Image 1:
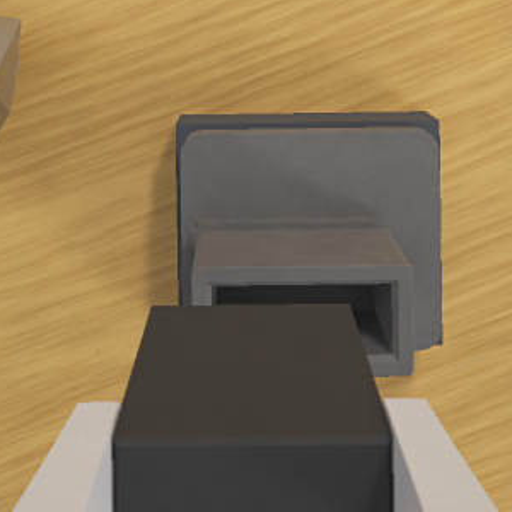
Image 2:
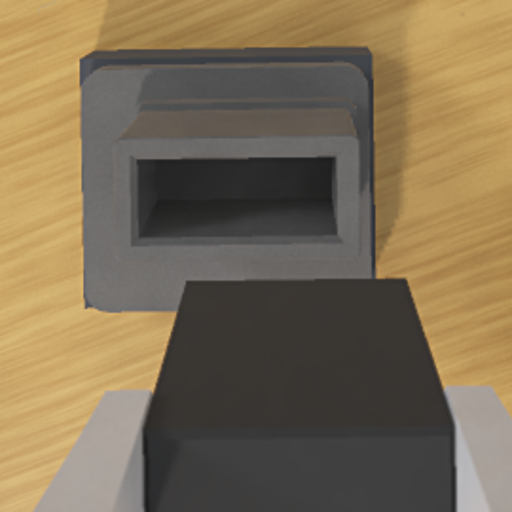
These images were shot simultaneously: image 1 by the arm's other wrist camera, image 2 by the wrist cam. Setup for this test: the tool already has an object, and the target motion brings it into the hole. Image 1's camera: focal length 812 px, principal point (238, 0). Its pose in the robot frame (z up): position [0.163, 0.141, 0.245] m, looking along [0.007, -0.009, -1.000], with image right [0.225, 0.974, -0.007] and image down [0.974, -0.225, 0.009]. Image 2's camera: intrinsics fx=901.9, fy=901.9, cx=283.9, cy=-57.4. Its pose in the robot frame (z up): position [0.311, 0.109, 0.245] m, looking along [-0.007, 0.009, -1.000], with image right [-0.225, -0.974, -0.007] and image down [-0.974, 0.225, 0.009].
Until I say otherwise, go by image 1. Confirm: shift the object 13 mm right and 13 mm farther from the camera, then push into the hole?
Yes. It's already straight, so go ahead.
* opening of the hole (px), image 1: (302, 322)
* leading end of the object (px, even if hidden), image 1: (250, 335)
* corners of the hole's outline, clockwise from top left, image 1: (211, 287), (392, 285), (393, 356), (212, 359)
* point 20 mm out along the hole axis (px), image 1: (308, 355)
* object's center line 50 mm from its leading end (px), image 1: (252, 465)
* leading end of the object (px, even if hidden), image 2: (296, 313)
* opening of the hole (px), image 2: (237, 199)
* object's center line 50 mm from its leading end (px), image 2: (299, 459)
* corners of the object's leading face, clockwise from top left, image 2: (191, 283), (401, 280), (401, 343), (192, 346)
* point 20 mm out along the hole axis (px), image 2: (231, 225)
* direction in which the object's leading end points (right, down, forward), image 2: [0.01, -0.01, 1.00]
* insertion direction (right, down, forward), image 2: [0.01, -0.01, 1.00]
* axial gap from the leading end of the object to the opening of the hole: 37 mm
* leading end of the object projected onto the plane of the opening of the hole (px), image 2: (295, 249)
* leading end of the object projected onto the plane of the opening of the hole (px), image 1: (249, 277)
